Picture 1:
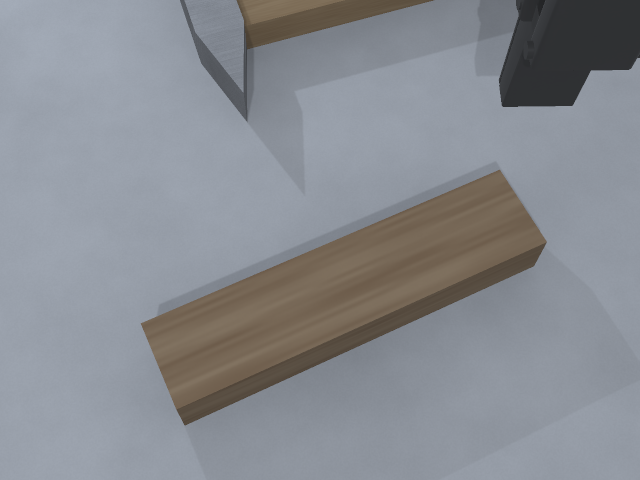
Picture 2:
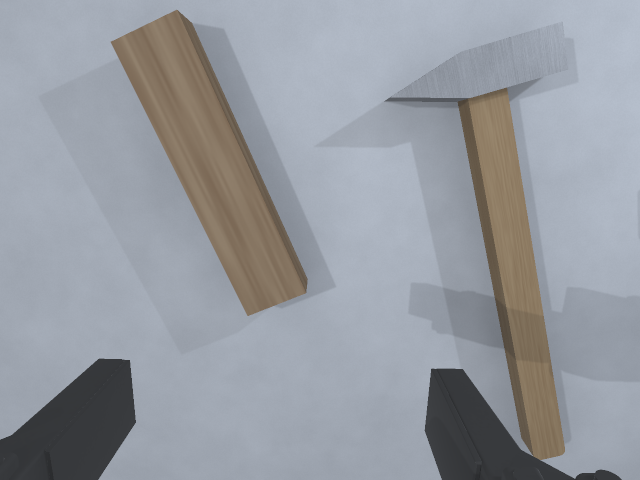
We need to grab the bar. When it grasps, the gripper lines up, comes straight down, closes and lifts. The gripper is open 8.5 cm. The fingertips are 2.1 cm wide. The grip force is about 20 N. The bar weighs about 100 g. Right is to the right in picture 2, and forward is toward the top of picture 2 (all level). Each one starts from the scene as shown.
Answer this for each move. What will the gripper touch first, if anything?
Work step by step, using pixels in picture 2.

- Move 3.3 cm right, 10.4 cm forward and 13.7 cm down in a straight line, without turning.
Path of the gripper's tip: (280, 395) to (359, 79)
Height above the table: 15.4 cm to 1.6 cm
After 16.7 cm, a finger hits the hammer at (440, 70).
Answer: The hammer

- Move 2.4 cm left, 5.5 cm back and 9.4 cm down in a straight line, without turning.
Path of the gripper's tip: (280, 395) to (255, 377)
Height above the table: 15.4 cm to 6.0 cm
Nothing is in the way.
Answer: Nothing
